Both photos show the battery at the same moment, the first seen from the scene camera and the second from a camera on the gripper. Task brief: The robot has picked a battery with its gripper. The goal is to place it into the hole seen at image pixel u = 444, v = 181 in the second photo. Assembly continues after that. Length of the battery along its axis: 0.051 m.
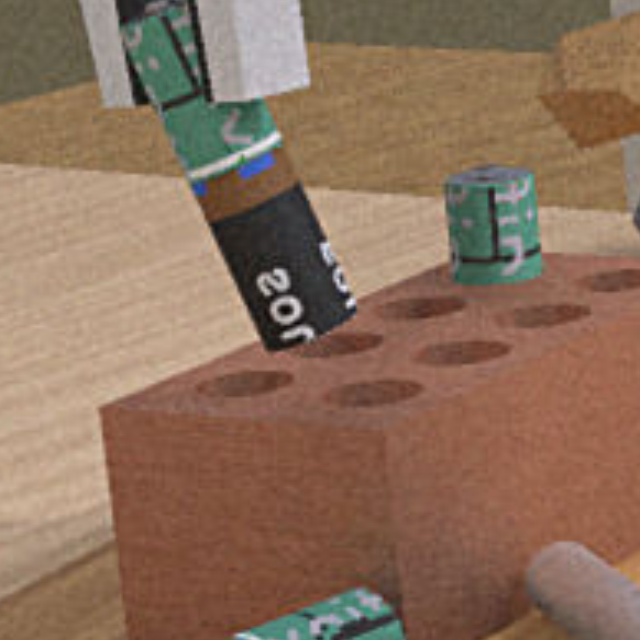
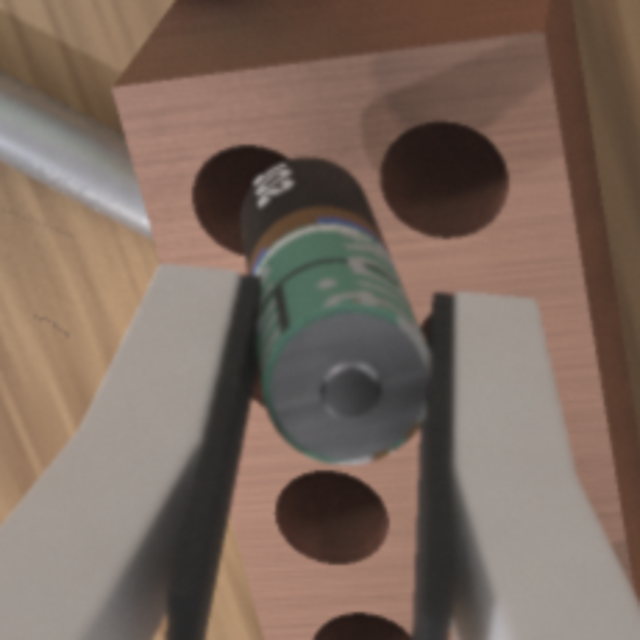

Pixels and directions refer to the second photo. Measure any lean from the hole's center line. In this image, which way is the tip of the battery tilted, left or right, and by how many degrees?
Left, 11 degrees
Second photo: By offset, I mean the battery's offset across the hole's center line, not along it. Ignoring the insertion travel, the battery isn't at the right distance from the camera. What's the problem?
It's too far from the camera.
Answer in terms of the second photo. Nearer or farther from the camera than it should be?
farther
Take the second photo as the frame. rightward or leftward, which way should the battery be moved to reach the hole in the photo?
rightward
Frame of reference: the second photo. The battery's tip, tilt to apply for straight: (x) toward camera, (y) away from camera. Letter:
x
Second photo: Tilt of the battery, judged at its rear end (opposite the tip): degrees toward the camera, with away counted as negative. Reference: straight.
15°
